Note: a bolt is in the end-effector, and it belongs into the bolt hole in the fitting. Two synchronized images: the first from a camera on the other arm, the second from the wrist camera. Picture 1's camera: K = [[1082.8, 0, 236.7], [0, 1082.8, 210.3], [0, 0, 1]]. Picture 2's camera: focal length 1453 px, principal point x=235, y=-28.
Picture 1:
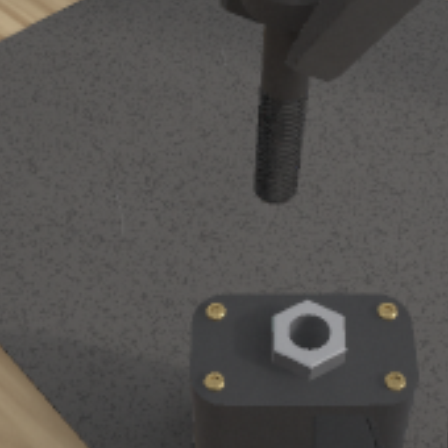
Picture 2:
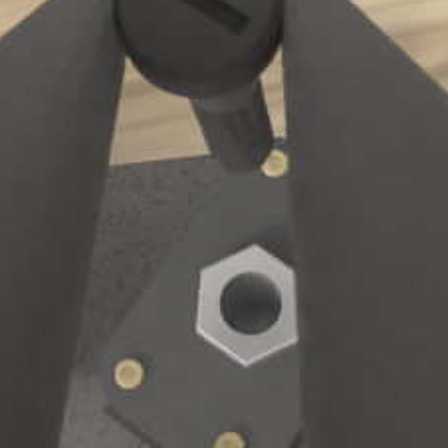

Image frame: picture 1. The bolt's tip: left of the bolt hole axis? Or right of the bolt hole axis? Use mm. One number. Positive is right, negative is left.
-8.4

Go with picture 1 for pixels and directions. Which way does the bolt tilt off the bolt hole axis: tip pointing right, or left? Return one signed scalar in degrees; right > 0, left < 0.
-2

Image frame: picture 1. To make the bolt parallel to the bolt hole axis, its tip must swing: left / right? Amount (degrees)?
Right, 2°

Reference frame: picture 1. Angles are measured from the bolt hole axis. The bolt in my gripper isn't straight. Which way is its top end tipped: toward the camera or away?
Toward the camera.

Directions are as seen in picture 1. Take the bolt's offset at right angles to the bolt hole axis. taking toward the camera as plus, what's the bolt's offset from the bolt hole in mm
+6.5 mm

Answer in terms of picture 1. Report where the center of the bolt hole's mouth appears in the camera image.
x=309, y=331

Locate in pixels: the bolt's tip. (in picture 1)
x=275, y=188

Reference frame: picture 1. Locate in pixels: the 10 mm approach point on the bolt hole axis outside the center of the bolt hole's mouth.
x=311, y=305

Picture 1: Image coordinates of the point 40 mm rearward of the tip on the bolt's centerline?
x=290, y=19

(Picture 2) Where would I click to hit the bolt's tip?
x=241, y=142

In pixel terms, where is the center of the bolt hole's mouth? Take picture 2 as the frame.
x=250, y=303

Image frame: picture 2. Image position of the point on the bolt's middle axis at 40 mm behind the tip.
x=207, y=33

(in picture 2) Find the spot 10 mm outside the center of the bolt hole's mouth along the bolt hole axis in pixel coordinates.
x=248, y=292

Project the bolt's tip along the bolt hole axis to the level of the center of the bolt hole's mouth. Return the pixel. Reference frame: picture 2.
x=252, y=232

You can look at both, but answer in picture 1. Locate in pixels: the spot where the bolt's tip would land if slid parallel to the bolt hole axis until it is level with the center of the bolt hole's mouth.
x=269, y=354

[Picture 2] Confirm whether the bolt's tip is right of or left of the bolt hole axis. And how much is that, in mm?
Right, 0.4 mm
